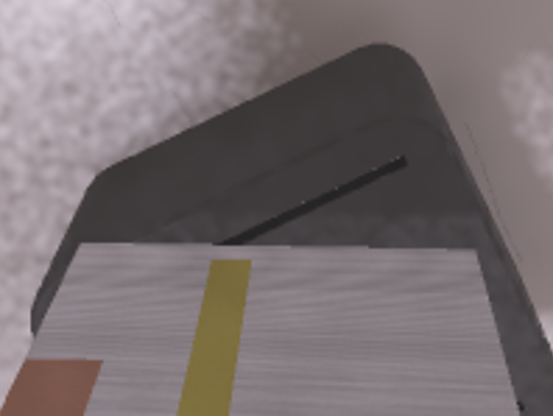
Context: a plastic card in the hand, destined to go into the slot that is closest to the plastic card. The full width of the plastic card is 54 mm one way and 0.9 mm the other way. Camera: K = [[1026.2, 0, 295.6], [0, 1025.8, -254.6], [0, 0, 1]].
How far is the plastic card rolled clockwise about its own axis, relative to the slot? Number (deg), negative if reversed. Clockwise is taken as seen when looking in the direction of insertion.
+25.4
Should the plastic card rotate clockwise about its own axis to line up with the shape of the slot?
No
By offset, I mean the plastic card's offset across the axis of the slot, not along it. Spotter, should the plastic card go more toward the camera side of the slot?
No
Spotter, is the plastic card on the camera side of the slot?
Yes
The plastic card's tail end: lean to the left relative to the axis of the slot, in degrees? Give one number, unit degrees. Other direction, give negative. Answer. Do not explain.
+1.8
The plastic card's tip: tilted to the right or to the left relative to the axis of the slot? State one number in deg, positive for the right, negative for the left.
+1.8
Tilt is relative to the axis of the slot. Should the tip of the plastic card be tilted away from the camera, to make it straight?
Yes
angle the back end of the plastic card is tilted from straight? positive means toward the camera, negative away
-1.8°
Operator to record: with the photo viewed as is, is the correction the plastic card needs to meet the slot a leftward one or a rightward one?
Leftward
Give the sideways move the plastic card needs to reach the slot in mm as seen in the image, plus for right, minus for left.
-5.9 mm
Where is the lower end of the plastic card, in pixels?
[276, 248]
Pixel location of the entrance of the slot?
[235, 241]
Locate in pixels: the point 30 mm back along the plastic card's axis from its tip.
[261, 391]
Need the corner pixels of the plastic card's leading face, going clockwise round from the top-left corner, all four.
[91, 242], [464, 248], [464, 255], [91, 248]
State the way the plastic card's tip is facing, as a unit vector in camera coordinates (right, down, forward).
[0.04, -0.02, 1.00]
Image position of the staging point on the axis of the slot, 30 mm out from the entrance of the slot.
[219, 367]
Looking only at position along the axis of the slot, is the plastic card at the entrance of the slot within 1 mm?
No
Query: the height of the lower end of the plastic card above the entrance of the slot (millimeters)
7.5 mm
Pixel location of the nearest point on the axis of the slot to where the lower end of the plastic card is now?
[232, 268]
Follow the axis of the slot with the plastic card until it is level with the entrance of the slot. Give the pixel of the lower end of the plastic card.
[277, 223]
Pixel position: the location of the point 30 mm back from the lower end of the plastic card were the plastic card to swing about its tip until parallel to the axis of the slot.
[271, 384]
